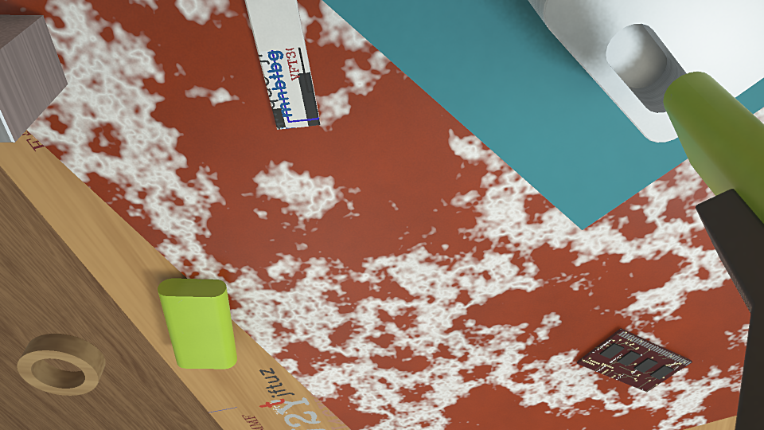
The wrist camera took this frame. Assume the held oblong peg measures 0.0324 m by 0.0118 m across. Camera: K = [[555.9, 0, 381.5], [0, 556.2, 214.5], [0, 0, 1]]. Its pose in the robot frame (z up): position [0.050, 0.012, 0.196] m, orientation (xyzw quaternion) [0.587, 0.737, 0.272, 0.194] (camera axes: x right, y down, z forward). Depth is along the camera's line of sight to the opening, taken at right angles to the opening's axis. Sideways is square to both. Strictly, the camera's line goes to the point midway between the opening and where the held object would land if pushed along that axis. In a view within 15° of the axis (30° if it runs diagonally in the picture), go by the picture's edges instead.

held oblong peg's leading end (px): (701, 125)
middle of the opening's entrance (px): (649, 70)
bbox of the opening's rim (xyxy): [606, 23, 690, 112]
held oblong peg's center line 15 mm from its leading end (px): (731, 157)
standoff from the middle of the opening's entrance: 33.6 mm
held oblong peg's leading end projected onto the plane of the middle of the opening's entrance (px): (647, 68)
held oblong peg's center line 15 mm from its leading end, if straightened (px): (733, 157)

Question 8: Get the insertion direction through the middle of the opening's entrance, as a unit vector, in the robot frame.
[0.00, 0.00, -1.00]

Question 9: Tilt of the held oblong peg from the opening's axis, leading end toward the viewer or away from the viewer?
away

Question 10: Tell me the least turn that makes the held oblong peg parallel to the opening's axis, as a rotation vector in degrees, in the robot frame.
[-2, 0, 0]

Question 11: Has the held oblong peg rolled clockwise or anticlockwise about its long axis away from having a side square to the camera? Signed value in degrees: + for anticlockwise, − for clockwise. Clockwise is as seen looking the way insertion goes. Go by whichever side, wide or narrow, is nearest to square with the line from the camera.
-13

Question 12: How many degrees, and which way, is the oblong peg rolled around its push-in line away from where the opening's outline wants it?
11° clockwise.

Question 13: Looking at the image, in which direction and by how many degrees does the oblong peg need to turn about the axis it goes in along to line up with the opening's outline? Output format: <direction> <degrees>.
counterclockwise 11

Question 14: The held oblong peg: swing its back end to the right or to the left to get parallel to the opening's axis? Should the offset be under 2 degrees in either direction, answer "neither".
neither

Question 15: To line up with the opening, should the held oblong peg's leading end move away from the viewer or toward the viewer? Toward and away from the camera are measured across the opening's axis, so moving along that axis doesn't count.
away

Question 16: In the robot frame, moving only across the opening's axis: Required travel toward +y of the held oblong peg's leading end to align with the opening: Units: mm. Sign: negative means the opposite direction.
+1.0

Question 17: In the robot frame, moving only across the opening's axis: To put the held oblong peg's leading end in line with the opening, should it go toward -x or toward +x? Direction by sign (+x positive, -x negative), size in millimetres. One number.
+0.6
